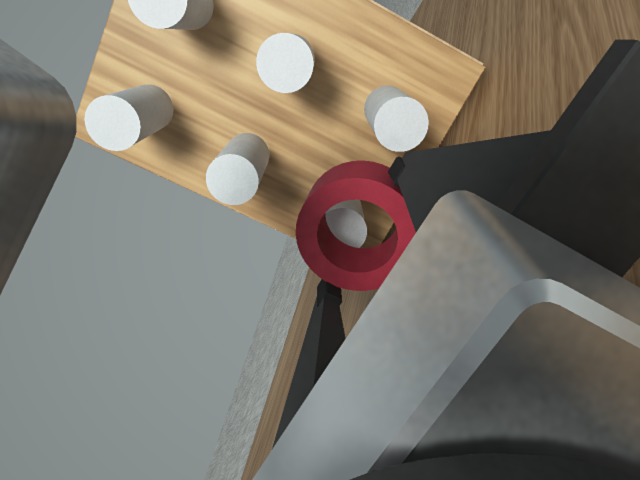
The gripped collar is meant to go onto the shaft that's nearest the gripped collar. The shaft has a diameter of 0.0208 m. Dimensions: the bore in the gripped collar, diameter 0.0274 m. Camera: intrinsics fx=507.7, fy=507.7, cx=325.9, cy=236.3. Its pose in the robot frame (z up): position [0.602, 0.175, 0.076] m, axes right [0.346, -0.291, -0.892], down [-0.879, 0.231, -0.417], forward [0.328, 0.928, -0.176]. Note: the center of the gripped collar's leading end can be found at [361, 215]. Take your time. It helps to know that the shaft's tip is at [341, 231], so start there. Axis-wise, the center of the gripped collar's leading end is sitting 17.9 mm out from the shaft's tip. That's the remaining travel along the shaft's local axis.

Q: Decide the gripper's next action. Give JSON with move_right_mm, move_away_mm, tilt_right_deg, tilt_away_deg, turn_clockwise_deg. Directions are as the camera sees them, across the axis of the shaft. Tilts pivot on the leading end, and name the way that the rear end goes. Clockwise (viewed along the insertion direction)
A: {"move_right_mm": -8.7, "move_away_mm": 12.1, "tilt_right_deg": 10, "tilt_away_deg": -3, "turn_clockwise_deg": 0}
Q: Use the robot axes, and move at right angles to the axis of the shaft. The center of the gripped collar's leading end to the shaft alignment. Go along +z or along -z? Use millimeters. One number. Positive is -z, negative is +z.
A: 0.3
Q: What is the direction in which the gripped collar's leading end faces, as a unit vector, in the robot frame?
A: [0.72, 0.68, -0.11]
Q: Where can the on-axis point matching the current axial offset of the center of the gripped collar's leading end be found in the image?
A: [343, 248]
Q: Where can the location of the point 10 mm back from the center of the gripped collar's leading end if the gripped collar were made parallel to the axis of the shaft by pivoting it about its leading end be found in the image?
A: [364, 224]
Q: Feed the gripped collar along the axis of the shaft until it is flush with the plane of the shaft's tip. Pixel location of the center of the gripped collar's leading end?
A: [358, 200]
